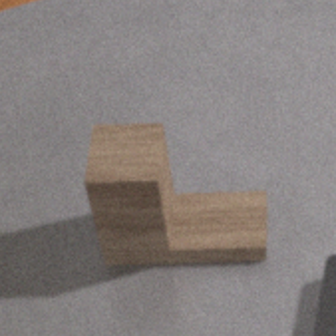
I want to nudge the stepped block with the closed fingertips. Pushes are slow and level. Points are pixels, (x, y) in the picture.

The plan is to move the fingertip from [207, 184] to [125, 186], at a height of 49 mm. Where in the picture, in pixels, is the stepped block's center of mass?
[150, 201]

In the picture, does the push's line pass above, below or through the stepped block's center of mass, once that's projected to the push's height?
Below it

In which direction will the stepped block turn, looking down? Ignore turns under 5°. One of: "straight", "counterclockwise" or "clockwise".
clockwise
